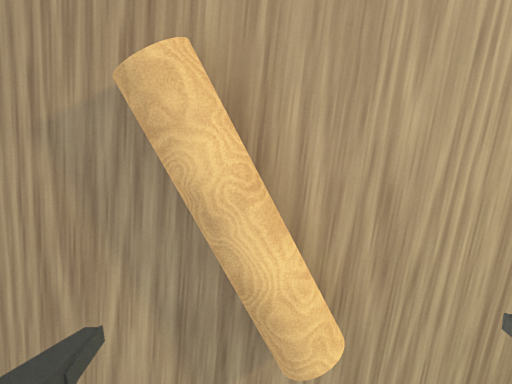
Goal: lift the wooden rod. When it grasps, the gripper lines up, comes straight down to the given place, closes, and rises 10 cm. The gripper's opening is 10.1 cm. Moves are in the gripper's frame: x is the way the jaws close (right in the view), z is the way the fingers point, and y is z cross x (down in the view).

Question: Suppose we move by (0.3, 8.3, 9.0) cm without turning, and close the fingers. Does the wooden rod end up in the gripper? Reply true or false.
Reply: false

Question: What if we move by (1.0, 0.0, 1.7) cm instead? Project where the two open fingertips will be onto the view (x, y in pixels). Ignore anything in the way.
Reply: (161, 298) and (496, 287)

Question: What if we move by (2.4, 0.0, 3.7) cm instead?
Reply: (214, 268) and (496, 259)

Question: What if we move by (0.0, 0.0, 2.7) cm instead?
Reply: (139, 283) and (444, 274)

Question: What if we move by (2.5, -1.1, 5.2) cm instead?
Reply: (220, 225) and (475, 217)

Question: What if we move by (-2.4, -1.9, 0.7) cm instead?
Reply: (17, 254) and (401, 241)

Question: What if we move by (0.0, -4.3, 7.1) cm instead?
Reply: (163, 144) and (397, 136)

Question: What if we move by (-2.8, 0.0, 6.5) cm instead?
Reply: (105, 245) and (335, 237)

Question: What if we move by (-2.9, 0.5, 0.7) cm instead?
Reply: (11, 338) and (376, 327)
